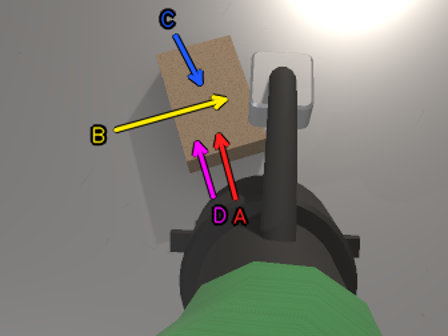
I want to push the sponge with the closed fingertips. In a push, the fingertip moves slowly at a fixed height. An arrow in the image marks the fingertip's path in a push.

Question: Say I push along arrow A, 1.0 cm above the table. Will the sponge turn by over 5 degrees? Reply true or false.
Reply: false
